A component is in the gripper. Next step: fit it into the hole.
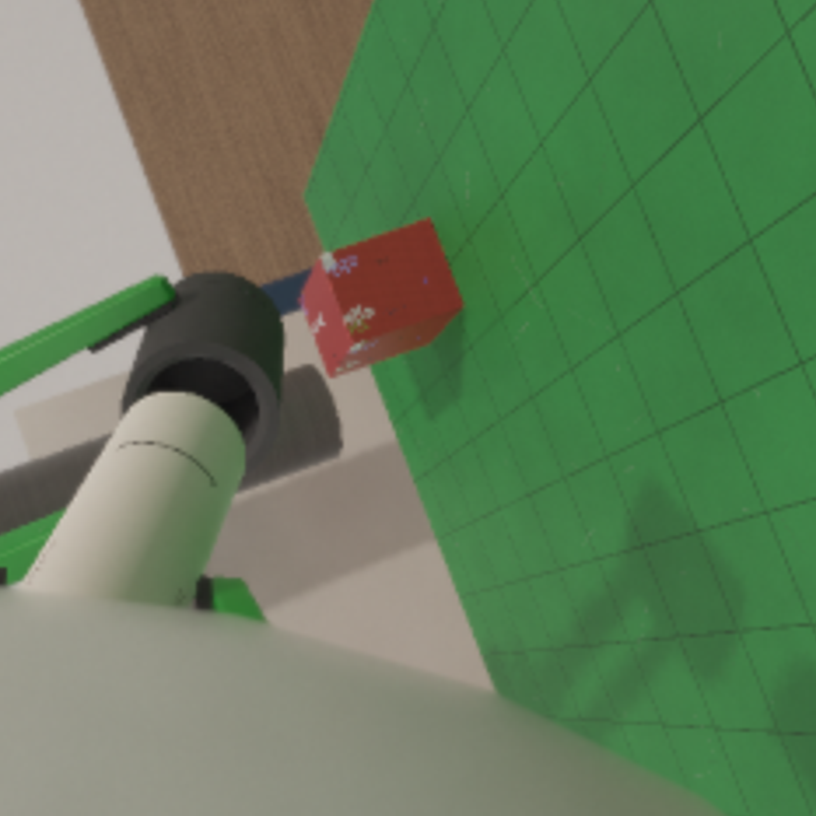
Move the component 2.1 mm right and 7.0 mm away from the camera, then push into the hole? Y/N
No. Swing the component's tail end 8.2° right and 3.5° towards the camera, pivoting on its tip. Then make that move, and guide it straight in.

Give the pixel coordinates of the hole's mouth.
[199, 417]

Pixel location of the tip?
[180, 452]

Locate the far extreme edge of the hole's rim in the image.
[189, 467]

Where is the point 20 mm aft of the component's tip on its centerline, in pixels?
[149, 514]

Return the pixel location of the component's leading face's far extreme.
[170, 504]

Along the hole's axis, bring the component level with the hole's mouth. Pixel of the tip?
[195, 384]
